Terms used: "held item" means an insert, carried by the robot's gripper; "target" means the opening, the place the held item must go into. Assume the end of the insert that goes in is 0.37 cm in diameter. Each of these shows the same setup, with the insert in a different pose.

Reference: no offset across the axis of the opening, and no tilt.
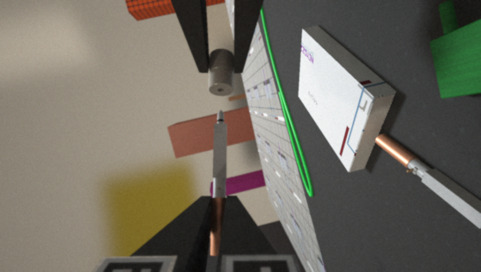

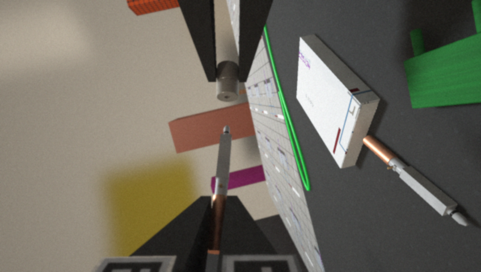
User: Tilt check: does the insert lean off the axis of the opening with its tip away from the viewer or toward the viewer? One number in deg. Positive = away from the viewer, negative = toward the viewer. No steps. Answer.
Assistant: 21
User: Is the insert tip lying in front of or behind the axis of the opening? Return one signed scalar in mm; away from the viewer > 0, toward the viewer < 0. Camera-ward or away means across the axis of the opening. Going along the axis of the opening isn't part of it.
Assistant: -1.4
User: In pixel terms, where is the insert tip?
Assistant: (227, 125)

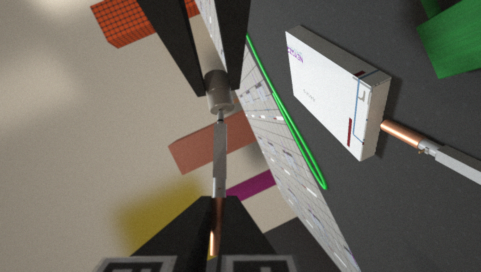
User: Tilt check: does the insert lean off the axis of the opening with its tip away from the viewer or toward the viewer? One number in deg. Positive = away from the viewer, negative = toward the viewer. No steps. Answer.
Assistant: -1
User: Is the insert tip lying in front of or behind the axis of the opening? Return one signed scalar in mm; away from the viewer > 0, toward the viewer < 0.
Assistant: -5.3
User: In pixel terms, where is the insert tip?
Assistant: (220, 110)

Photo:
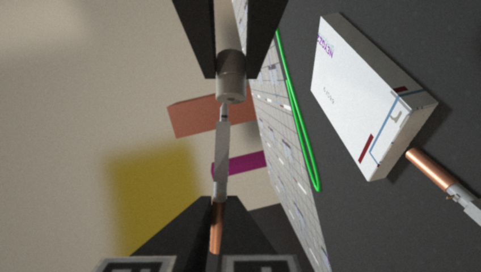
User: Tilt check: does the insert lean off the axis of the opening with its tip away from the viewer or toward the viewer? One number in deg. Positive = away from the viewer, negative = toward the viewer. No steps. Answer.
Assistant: -17
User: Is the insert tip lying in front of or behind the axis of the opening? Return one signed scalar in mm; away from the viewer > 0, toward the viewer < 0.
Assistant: -2.5
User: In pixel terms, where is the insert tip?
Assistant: (224, 103)

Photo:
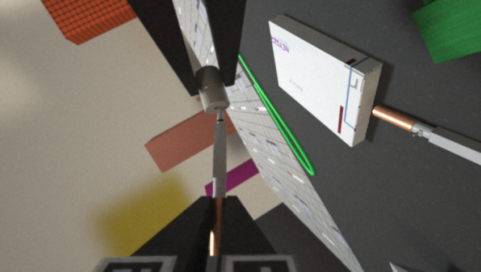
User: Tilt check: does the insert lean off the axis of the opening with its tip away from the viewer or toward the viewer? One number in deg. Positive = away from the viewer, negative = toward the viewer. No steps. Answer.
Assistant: 3
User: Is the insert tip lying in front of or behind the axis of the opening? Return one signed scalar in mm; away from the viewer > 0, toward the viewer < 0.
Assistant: 0.7
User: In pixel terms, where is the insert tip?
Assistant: (220, 110)

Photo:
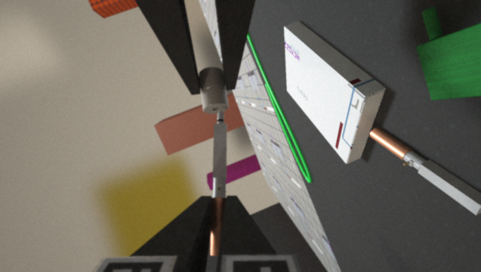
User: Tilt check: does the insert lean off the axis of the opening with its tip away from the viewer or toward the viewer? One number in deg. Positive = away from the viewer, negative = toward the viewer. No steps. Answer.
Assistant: 3
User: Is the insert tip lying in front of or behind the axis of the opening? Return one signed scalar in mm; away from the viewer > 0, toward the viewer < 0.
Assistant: -3.3
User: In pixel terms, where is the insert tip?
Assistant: (220, 110)

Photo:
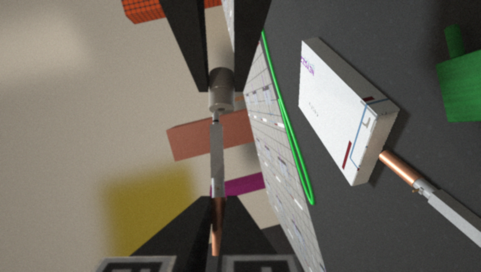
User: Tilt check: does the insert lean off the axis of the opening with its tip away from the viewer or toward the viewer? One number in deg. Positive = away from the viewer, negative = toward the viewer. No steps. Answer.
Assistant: 1
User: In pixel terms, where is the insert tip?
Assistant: (215, 111)

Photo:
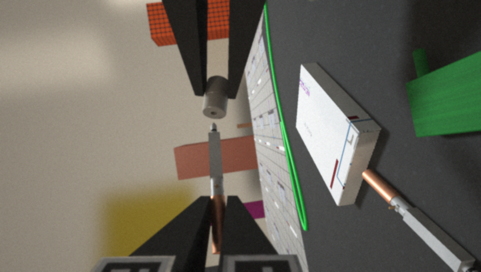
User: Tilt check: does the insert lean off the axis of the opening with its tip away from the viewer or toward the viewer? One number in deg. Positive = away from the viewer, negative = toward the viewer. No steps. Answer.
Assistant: 12
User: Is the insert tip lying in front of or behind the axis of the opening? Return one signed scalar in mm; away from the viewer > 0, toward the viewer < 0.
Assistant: 3.8
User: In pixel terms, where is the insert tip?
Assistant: (213, 123)
